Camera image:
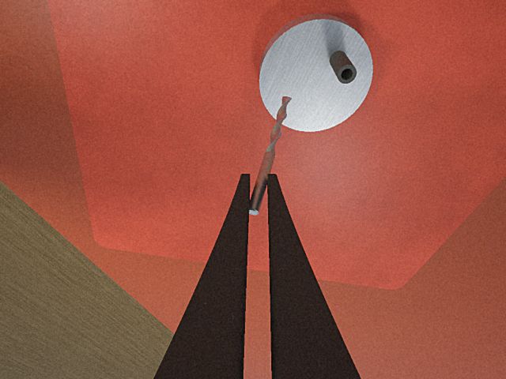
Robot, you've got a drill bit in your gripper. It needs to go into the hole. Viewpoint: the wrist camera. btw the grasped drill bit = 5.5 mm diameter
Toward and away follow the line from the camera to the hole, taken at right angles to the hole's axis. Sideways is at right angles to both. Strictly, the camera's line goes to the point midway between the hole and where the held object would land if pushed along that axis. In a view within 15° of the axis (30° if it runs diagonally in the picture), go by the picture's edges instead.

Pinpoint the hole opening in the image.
(347, 74)
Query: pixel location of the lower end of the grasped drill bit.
(287, 98)
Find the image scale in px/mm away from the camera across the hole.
1.8
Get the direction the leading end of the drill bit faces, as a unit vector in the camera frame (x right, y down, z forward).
[0.26, -0.84, 0.48]
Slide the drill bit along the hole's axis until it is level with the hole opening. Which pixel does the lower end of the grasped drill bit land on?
(286, 96)
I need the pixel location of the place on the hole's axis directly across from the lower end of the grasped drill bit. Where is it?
(347, 75)
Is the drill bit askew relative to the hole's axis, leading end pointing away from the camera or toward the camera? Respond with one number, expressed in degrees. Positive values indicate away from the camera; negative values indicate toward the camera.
-13
